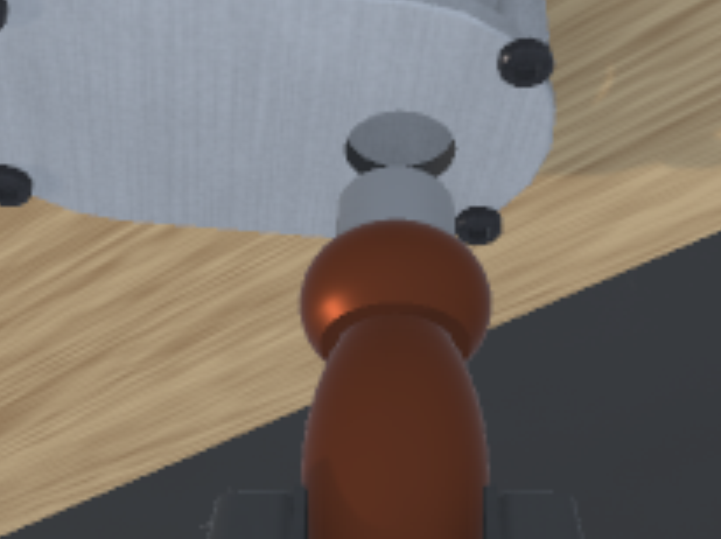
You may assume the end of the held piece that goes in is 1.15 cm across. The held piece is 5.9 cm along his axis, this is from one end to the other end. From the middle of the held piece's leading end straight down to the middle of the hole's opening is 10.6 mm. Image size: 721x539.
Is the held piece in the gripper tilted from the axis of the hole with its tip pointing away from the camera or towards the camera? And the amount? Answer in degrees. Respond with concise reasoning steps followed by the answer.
Tip at [395, 203]
30 mm back along its center line: [395, 475]
If it were straight, that would be at [395, 475]
The difference has a component of 0.2 px towards the camera
At about 5.7 px/mm, that's 0.2 / 5.7 = 0.0 mm
Its tail end leans asin(0.0 / 30) = 0° that way
Final answer: 0 degrees
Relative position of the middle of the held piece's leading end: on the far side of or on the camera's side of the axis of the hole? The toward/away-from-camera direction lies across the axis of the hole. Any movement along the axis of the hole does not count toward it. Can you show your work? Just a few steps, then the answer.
Tip at [395, 203], hole at [400, 150]
Gap along the axis ≈ 10.6 mm
Pushed straight in, it lands at [395, 125]
Its miss has a component of 25.0 px towards the camera
Scale that way ≈ 6.62 px/mm
Offset = 25.0 / 6.62 = 3.8 mm
Final answer: Camera's side
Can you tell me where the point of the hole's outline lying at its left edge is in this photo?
[344, 150]
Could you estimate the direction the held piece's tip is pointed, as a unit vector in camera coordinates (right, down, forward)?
[0.00, -0.80, 0.60]
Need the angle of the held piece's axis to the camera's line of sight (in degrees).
50
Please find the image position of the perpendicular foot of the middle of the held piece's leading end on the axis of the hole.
[400, 228]
